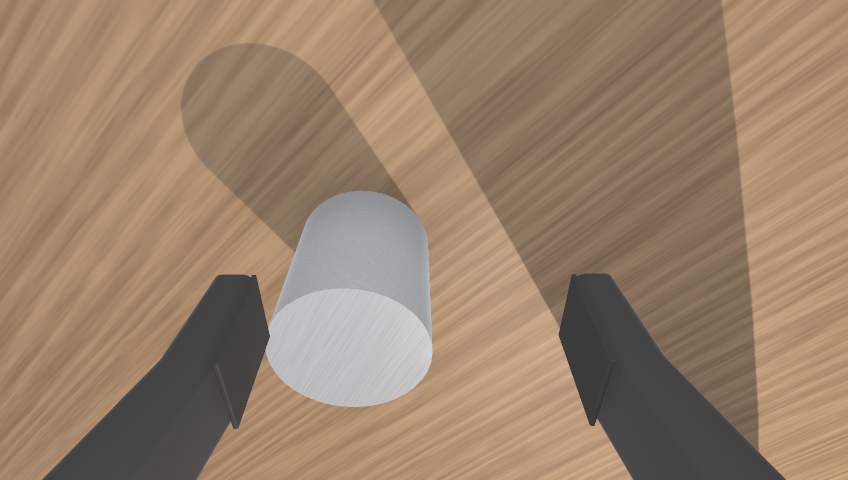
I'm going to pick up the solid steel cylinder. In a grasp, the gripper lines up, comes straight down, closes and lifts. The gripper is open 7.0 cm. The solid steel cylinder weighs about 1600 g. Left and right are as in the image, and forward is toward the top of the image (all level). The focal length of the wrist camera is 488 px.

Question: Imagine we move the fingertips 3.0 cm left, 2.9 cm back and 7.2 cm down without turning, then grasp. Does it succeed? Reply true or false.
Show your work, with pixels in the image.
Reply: Open fingertips: (245, 242) and (427, 241)
Their height above the table: 3.8 cm
Way in: clear.
The fingers overlap it by 3.2 cm from their tips.
They meet a corner or a slope.
That's too steep for friction to hold.
Answer: false

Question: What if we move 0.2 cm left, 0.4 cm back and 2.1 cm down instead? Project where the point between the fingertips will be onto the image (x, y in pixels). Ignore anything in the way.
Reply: (408, 266)

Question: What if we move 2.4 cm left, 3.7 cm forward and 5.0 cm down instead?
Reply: (325, 86)

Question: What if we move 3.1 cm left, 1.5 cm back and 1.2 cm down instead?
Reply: (301, 321)

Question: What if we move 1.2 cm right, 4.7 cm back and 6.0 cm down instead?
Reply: (448, 294)
